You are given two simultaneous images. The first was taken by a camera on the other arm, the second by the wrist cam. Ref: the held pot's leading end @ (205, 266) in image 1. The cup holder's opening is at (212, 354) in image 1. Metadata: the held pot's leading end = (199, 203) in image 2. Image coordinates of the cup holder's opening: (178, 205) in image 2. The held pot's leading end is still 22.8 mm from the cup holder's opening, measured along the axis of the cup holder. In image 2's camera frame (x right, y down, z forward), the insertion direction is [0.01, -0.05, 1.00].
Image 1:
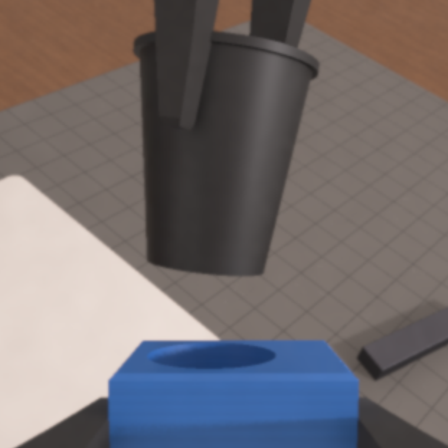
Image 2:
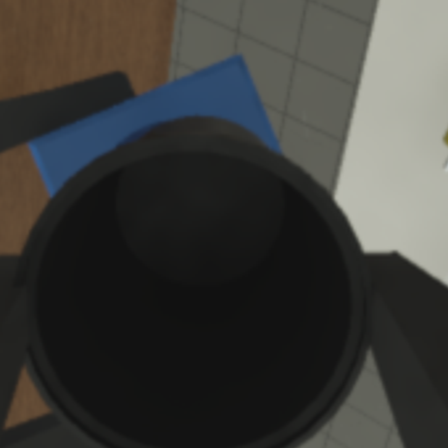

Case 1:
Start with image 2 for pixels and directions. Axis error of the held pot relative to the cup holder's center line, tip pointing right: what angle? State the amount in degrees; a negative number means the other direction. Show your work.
Tip at (199, 203)
50 mm back along its center line: (192, 306)
If it were straight, that would be at (201, 256)
The difference has a component of 9.0 px left
At about 7.9 px/mm, that's 9.0 / 7.9 = 1.1 mm
Its back end leans asin(1.1 / 50) = 1° that way, so its tip points right
Final answer: 1
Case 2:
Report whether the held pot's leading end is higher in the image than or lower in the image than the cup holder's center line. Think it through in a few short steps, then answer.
Tip at (199, 203), cup holder at (178, 205)
Gap along the axis ≈ 22.8 mm
Pushed straight in, it lands at (199, 187)
Its miss has a component of 18.3 px up in the image
Scale that way ≈ 5.12 px/mm
Offset = 18.3 / 5.12 = 3.6 mm
Final answer: Higher
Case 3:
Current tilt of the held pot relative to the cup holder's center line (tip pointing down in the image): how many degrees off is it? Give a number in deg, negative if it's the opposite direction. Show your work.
Tip at (199, 203)
50 mm back along its center line: (192, 306)
If it were straight, that would be at (201, 256)
The difference has a component of 51.0 px down in the image
At about 7.83 px/mm, that's 51.0 / 7.83 = 6.5 mm
Its back end leans asin(6.5 / 50) = 7° that way, so its tip points up in the image
Final answer: -7
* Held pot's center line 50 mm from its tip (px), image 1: (226, 64)
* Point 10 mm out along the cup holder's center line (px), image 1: (211, 316)
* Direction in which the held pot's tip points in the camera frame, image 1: [-0.11, 0.97, 0.22]
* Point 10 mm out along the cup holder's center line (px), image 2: (177, 213)
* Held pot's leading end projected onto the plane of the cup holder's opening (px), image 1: (206, 350)
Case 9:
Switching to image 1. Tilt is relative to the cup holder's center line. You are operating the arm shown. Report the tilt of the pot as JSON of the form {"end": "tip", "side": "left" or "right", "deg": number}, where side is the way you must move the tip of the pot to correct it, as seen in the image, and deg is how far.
{"end": "tip", "side": "right", "deg": 6}
